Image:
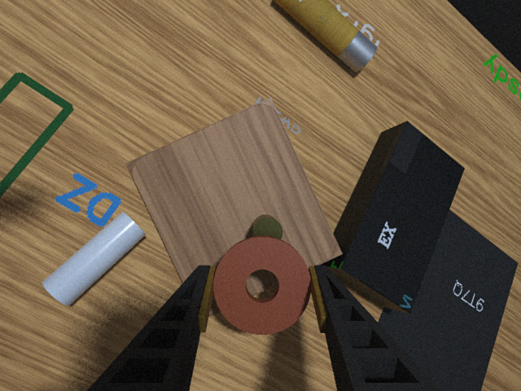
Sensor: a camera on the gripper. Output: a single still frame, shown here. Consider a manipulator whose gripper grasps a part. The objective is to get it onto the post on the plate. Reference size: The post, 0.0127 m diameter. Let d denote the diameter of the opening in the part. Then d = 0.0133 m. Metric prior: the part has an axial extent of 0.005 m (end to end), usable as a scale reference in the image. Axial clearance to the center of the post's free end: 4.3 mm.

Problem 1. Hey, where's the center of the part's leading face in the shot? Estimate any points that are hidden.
(262, 282)

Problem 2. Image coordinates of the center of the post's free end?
(267, 232)

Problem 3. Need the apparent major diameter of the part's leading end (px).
94 px

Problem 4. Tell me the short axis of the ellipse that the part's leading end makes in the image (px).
93 px

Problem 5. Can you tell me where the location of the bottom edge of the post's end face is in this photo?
(267, 247)

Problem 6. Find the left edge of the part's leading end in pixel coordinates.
(215, 282)

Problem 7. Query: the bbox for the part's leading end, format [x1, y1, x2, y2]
[215, 235, 309, 329]

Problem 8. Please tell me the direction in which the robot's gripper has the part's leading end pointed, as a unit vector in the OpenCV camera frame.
[0.00, -0.01, 1.00]

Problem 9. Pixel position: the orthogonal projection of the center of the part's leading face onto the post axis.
(268, 233)

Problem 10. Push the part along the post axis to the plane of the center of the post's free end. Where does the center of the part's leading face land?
(261, 280)

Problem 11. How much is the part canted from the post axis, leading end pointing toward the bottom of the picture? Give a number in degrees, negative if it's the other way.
1

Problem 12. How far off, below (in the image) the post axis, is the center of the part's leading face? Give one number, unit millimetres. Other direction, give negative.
20

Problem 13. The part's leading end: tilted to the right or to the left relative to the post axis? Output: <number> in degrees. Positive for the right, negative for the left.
2
